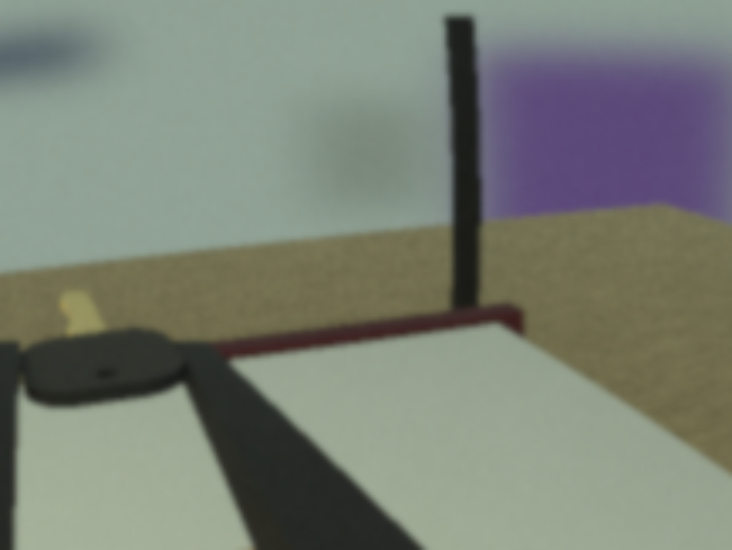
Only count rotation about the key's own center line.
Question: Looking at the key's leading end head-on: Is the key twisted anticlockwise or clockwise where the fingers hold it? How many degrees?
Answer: 6.8° clockwise
